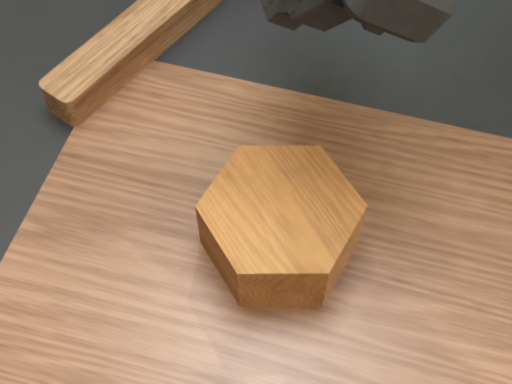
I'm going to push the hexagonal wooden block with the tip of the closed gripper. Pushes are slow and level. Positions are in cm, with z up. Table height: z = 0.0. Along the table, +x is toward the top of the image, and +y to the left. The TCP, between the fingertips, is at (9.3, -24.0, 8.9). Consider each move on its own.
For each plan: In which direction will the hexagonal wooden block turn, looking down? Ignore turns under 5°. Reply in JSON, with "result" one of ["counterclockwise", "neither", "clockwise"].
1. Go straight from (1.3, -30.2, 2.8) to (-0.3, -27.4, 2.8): {"result": "clockwise"}
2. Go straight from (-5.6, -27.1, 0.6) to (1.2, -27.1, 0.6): {"result": "counterclockwise"}
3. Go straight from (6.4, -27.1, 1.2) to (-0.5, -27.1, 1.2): {"result": "clockwise"}
